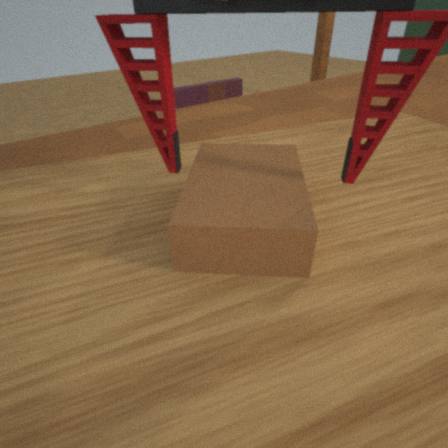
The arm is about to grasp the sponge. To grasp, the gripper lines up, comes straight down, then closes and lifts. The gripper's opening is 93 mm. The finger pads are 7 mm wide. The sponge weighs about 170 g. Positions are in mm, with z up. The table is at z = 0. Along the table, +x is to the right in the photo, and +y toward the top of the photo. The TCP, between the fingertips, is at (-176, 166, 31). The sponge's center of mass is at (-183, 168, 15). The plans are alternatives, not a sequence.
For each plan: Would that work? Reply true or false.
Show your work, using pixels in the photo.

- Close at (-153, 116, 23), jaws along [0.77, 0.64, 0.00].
Open fingertips: (243, 286) and (370, 204)
Their height above the table: 23 mm
Way in: clear.
The fingers overlap it by 7 mm from their tips.
They meet a corner or a slope.
That's too steep for friction to hold.
Answer: false

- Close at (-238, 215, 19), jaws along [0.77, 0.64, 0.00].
Open fingertips: (104, 181) and (215, 145)
Their height above the table: 19 mm
Way in: clear.
Between the pads: nothing. They close 6 mm to the side of it.
Answer: false

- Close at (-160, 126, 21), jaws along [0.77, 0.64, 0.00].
Open fingertips: (224, 273) and (349, 198)
Their height above the table: 21 mm
Way in: clear.
The fingers overlap it by 9 mm from their tips.
They meet a corner or a slope.
That's too steep for friction to hold.
Answer: false

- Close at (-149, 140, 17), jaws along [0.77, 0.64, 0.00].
Open fingertips: (248, 257) and (358, 192)
Their height above the table: 17 mm
Way in: clear.
The fingers overlap it by 13 mm from their tips.
They meet a corner or a slope.
That's too steep for friction to hold.
Answer: false

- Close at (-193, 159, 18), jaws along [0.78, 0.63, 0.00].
Open fingertips: (159, 231) and (283, 177)
Their height above the table: 18 mm
Way in: a finger hits the sponge at (289, 163).
Answer: false

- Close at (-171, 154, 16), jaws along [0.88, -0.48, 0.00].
Open fingertips: (198, 190) and (351, 229)
Their height above the table: 16 mm
Way in: a finger hits the sponge at (199, 170).
Answer: false
